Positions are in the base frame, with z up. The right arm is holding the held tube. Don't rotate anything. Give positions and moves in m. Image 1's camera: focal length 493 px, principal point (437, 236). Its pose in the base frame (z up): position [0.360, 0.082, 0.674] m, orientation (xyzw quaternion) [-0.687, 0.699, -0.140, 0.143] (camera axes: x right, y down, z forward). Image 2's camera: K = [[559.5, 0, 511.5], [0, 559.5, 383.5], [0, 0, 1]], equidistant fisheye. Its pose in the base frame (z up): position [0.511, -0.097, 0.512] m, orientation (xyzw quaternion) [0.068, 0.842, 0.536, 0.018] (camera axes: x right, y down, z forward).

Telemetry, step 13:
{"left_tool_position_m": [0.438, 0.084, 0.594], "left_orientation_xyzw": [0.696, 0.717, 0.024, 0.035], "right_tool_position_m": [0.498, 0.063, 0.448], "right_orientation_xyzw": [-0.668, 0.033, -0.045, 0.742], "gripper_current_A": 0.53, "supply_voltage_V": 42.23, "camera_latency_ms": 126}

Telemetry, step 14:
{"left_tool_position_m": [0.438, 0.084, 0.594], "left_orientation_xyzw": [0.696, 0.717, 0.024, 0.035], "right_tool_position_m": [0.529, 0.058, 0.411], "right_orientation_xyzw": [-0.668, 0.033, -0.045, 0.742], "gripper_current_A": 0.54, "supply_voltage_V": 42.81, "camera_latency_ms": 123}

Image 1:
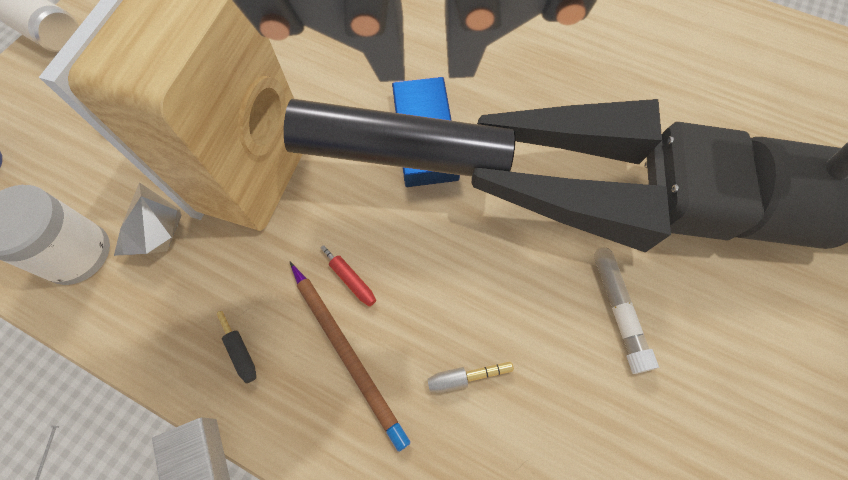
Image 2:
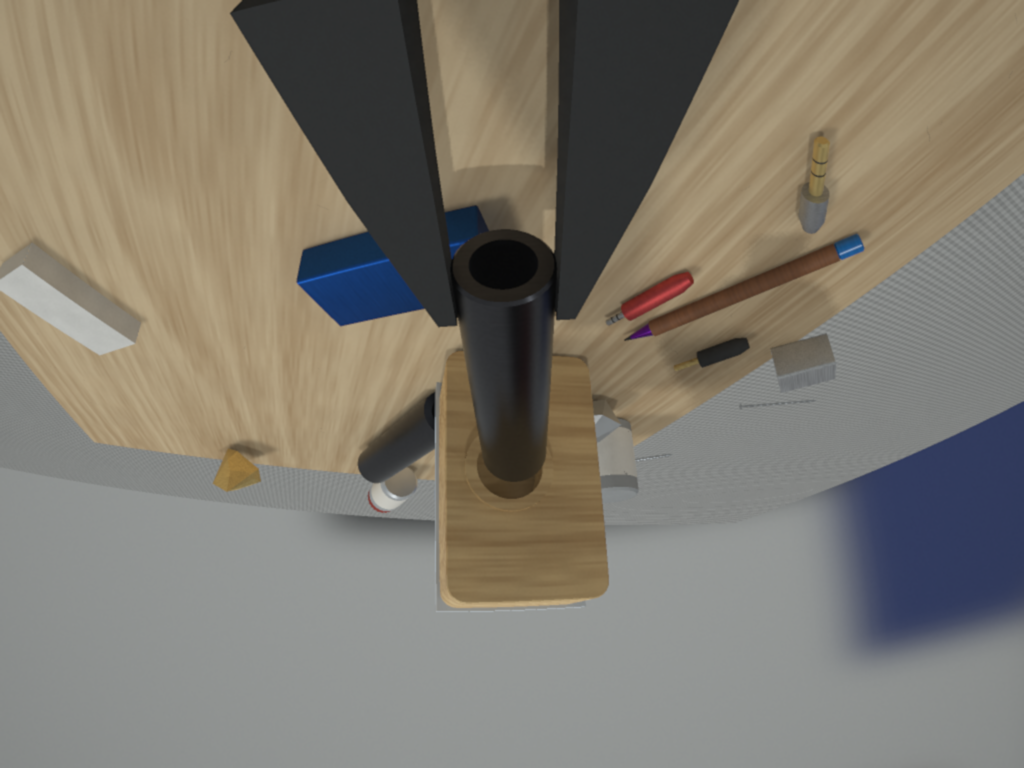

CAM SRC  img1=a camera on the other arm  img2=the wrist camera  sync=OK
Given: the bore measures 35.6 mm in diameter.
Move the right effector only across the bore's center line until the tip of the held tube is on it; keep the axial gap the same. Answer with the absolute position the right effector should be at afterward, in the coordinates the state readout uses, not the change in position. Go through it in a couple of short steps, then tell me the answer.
Now at [0.529, 0.058, 0.411]
Move by [-0.001, 0.000, 0.003]
x: 0.529 - 0.001 = 0.528
y: 0.058 + 0.000 = 0.058
z: 0.411 + 0.003 = 0.414
So: [0.528, 0.058, 0.414]
